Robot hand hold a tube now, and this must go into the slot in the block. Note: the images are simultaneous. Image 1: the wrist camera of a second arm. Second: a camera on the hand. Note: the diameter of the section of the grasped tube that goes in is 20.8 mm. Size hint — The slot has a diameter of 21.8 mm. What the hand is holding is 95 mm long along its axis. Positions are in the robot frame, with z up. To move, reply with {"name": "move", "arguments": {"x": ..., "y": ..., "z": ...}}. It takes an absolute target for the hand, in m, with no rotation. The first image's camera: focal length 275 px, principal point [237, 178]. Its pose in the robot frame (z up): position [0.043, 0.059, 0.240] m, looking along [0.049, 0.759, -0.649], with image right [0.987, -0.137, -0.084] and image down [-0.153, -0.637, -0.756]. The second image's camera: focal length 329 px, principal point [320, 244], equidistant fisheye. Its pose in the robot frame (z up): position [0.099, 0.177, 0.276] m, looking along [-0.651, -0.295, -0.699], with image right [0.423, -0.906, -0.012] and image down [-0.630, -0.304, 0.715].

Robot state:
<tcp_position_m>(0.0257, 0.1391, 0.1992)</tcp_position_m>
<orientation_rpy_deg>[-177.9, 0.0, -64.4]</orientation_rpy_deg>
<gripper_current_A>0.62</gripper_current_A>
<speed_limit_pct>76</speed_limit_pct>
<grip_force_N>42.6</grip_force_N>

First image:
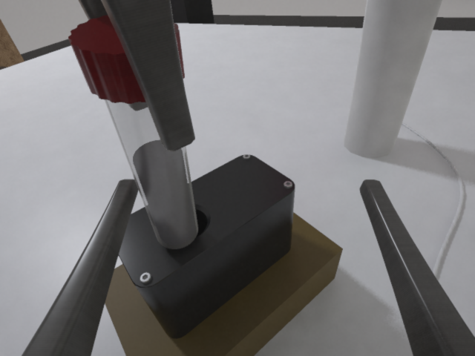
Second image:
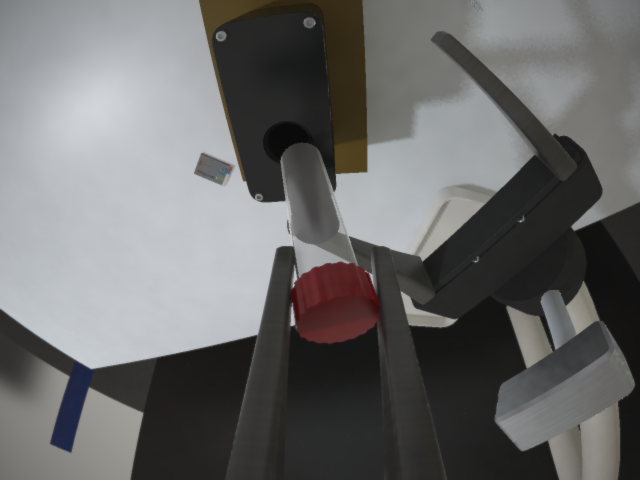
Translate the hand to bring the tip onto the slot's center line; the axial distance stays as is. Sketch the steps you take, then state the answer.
Now at (0.0257, 0.1391, 0.1992)
Move by (0.0039, 0.0090, 0.0000)
x: 0.0257 + 0.0039 = 0.0296
y: 0.1391 + 0.0090 = 0.1481
z: 0.1992 + 0.0000 = 0.1992
So: {"name": "move", "arguments": {"x": 0.0296, "y": 0.1481, "z": 0.1992}}
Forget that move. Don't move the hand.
{"name": "move", "arguments": {"x": 0.0257, "y": 0.1391, "z": 0.1992}}
